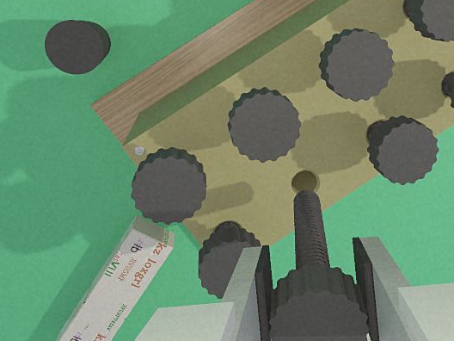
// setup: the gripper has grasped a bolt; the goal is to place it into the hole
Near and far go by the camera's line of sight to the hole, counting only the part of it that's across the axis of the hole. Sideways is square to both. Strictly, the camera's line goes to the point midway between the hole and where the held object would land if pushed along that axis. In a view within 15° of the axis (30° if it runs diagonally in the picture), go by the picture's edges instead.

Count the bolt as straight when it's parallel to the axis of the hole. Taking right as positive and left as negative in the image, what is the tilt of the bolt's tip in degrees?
11.6°
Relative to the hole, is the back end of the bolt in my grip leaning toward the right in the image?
No
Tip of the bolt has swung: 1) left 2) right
2
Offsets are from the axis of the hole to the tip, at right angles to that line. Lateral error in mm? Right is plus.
-3.3 mm
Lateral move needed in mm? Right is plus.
3.3 mm
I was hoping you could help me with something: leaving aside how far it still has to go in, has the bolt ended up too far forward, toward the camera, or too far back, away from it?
forward
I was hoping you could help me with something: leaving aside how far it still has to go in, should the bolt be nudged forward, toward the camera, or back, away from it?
back
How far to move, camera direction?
3.9 mm away from the camera.
